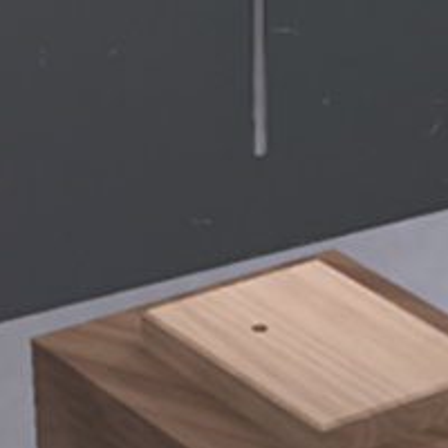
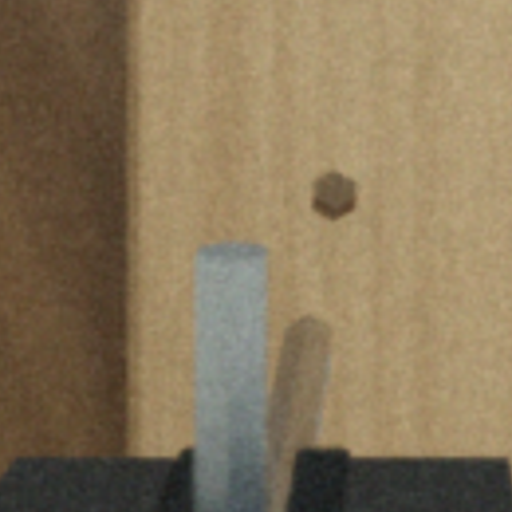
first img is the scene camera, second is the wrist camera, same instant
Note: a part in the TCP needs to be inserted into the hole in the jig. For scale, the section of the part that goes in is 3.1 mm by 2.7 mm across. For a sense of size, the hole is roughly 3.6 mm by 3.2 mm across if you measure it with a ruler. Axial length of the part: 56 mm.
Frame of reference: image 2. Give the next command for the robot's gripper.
It's lined up and straight, so push it straight in.
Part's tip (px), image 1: [258, 152]
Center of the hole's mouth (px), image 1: [259, 328]
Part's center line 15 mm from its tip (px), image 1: [258, 76]
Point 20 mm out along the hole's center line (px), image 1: [259, 234]
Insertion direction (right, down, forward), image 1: [-0.05, 0.86, 0.51]
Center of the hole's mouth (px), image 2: [333, 195]
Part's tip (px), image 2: [309, 339]
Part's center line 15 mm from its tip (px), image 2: [293, 422]
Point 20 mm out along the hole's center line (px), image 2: [318, 272]
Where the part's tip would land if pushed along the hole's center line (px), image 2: [338, 188]
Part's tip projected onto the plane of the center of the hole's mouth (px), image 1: [259, 327]

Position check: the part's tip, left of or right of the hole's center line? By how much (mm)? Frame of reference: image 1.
0.0 mm
